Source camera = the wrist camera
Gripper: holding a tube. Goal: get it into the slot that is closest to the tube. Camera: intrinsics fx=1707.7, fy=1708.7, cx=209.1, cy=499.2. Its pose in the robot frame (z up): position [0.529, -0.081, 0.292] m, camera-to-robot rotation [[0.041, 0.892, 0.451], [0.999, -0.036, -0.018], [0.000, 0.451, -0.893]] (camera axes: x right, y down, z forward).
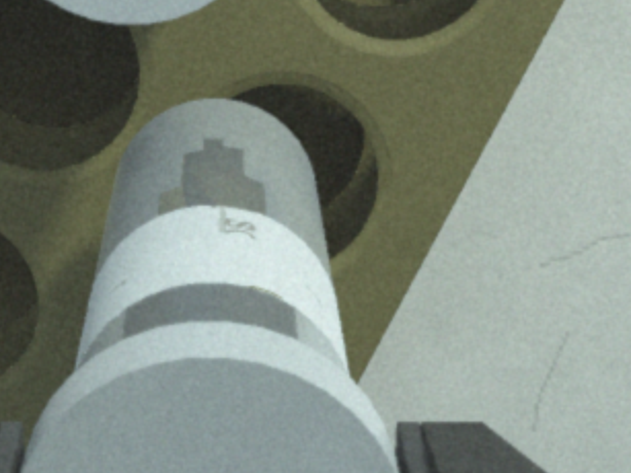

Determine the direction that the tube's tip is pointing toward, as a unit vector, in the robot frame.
[0.01, 0.01, -1.00]
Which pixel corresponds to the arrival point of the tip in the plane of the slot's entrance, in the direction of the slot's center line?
(214, 165)
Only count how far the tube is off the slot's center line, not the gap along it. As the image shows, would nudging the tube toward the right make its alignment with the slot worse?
No
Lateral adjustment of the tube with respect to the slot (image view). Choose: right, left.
Right
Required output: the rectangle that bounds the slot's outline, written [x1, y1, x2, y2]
[182, 85, 378, 276]
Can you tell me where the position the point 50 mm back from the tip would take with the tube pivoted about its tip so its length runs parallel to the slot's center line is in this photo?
(216, 329)
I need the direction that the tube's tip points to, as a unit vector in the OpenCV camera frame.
[0.01, -0.44, 0.90]
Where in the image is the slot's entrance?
(280, 183)
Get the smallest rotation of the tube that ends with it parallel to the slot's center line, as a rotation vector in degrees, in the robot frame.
[0, 0, 0]
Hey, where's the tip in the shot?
(214, 198)
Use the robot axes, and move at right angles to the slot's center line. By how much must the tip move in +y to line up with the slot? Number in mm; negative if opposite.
+9.6
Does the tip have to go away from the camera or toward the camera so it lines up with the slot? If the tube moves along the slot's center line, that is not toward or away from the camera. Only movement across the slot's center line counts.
Away
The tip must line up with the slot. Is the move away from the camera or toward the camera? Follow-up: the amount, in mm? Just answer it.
Away, 3.5 mm
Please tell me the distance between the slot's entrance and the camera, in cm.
25.6 cm
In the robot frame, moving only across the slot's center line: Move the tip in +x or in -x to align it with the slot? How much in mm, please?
+x, 3.1 mm
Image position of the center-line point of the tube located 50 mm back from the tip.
(212, 327)
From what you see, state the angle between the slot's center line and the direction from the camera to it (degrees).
16°
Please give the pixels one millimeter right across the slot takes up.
6.8
